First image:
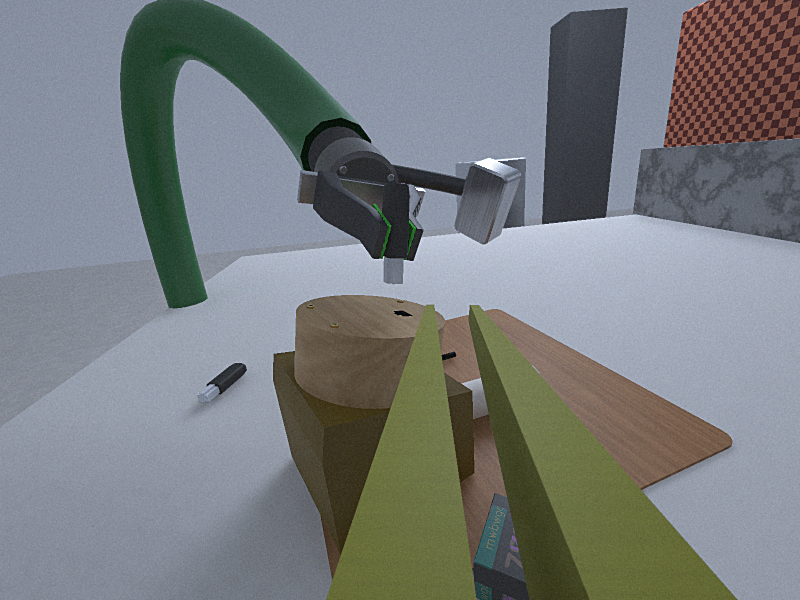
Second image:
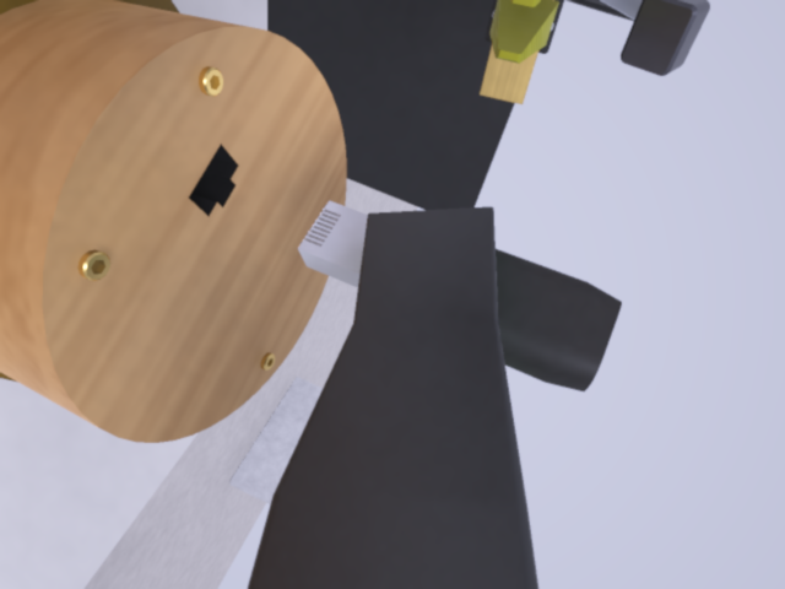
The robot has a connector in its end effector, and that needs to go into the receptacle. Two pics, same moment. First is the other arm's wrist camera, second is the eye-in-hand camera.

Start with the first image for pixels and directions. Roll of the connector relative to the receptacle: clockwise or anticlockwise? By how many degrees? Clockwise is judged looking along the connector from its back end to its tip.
8° clockwise
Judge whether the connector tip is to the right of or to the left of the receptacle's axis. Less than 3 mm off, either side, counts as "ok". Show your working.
Tip at (393, 282), receptacle at (403, 313)
Gap along the axis ≈ 19.6 mm
Pushed straight in, it lands at (390, 314)
Its miss has a component of 12.3 px to the left
Scale that way ≈ 1.65 px/mm
Offset = 12.3 / 1.65 = 7.5 mm
So: Left
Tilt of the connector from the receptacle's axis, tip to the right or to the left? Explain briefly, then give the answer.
Tip at (393, 282)
50 mm back along its center line: (396, 193)
If it were straight, that would be at (401, 194)
The difference has a component of 5.6 px to the left
At about 1.8 px/mm, that's 5.6 / 1.8 = 3.1 mm
Its back end leans asin(3.1 / 50) = 4° that way, so its tip points to the right
So: Right
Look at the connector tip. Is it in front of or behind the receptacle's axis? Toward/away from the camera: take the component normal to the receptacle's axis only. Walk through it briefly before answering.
The first image: tip at (393, 282), receptacle at (403, 313)
The second image: tip at (316, 233), receptacle at (214, 180)
Let g be the gap along the axis, d the offset away from the first image's camera, and s the offset to the right in the first image
s ≈ -7.5 mm
In the first image it looks 17.7 mm out along the axis: 0.96 g + 0.27 d = 17.7
In the second image it looks 20.1 mm out along the axis: 0.76 g - 0.53 d - 0.37 s = 20.1
Solving: g = 19.7 mm, d = -4.5 mm
So: In front
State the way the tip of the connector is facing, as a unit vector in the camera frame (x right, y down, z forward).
[-0.03, 0.97, 0.24]
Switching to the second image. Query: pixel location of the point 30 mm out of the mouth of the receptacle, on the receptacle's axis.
(352, 225)
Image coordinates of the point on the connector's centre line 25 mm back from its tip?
(435, 280)
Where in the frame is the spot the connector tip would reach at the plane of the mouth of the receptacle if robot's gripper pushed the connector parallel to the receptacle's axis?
(235, 205)
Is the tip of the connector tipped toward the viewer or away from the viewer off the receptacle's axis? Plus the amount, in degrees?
2° toward
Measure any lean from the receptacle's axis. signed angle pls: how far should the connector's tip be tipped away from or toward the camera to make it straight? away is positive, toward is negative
+2°
